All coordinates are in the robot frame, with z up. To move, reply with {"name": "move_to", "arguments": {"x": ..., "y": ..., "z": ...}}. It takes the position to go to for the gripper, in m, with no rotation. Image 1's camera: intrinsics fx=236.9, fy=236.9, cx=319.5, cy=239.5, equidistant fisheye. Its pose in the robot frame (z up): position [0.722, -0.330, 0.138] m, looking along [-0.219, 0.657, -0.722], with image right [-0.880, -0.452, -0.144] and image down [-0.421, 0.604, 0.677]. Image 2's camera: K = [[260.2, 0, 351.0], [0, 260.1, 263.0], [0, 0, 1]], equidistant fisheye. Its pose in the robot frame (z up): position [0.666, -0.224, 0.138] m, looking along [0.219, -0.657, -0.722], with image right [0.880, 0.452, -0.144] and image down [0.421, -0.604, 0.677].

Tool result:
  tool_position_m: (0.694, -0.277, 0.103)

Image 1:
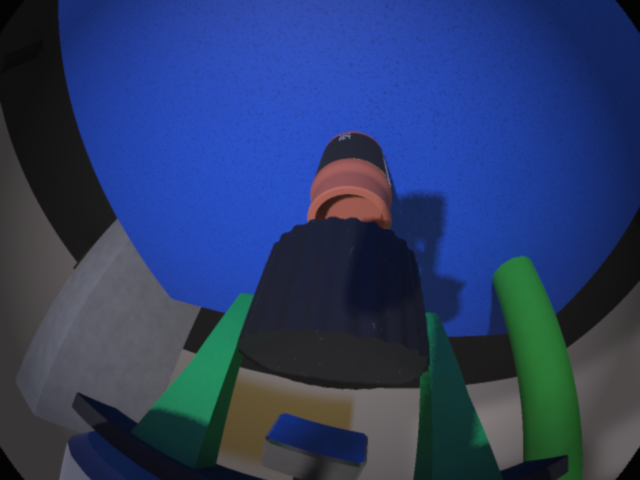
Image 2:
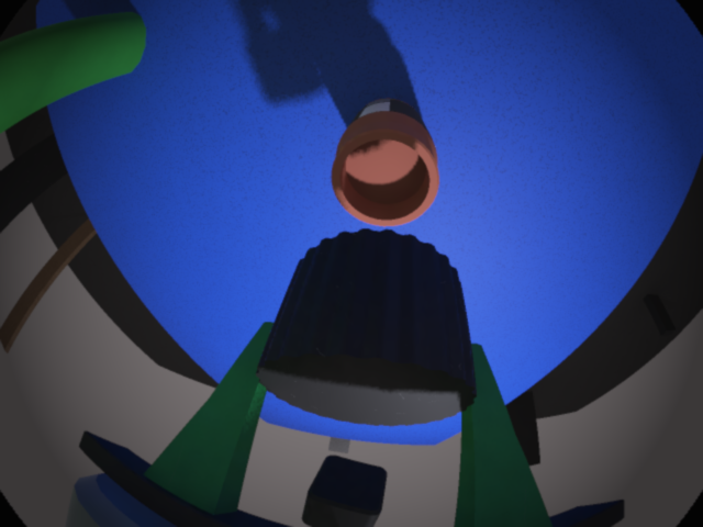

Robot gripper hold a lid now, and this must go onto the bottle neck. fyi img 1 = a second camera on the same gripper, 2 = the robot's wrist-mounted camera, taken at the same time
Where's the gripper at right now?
(0.694, -0.277, 0.103)
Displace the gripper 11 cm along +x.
{"name": "move_to", "arguments": {"x": 0.804, "y": -0.277, "z": 0.103}}
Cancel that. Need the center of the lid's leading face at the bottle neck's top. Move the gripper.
{"name": "move_to", "arguments": {"x": 0.687, "y": -0.264, "z": 0.057}}
